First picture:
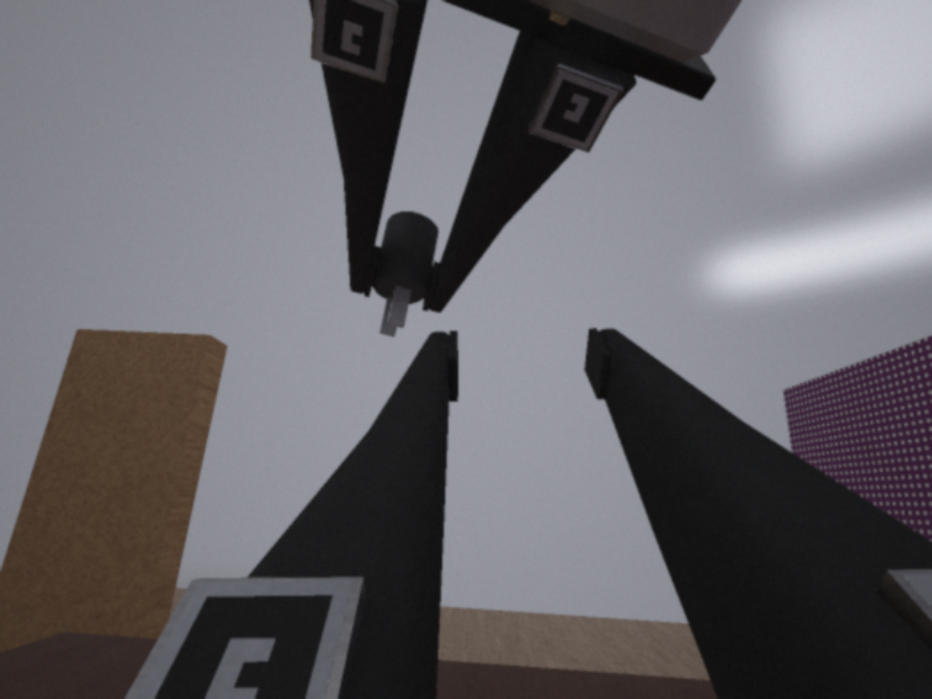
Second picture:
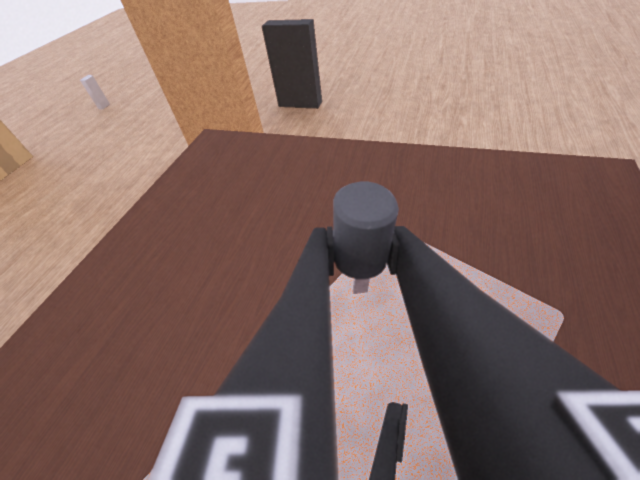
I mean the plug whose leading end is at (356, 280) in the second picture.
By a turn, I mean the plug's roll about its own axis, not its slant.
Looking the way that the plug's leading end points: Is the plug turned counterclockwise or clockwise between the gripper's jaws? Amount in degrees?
counterclockwise, 8°
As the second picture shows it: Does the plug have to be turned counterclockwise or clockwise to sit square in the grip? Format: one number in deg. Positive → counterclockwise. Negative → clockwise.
-8
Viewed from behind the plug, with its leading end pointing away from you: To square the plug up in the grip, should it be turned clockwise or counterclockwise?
clockwise
